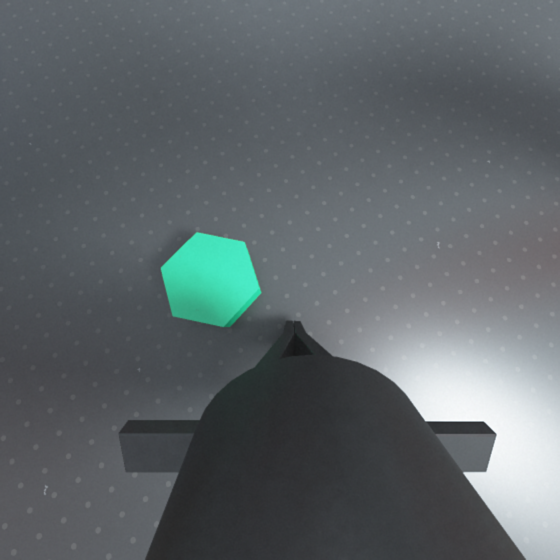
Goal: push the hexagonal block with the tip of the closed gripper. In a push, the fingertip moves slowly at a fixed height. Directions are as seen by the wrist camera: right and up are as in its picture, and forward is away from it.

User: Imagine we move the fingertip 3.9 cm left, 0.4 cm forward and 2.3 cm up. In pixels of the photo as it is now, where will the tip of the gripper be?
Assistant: (233, 297)

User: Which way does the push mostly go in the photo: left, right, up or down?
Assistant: left

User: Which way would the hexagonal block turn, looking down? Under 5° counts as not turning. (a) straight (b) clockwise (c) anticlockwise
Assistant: a
